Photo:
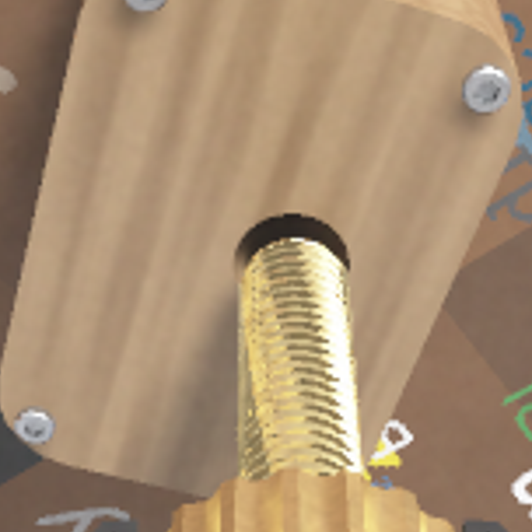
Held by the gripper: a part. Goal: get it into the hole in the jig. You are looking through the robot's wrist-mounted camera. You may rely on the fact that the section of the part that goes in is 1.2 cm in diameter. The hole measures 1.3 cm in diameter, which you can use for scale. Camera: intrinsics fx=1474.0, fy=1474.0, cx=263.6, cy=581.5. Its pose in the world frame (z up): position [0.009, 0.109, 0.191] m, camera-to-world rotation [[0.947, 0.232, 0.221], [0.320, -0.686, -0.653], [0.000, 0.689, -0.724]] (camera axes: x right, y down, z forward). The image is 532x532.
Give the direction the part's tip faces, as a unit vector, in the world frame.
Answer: [0.00, 0.00, -1.00]

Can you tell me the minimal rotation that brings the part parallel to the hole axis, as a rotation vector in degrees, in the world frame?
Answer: [0, 0, 0]

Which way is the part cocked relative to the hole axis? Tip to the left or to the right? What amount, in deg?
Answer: 0°

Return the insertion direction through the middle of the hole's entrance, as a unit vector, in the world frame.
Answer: [0.00, 0.00, -1.00]

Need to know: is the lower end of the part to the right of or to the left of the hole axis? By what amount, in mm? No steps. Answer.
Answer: 0 mm

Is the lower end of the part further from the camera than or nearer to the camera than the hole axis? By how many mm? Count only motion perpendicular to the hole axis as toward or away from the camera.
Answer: 0 mm
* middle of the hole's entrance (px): (291, 265)
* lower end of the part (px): (294, 283)
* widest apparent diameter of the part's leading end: 105 px
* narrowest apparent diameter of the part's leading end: 90 px
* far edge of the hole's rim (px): (292, 315)
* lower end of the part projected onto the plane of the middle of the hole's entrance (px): (293, 264)
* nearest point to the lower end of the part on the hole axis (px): (291, 285)
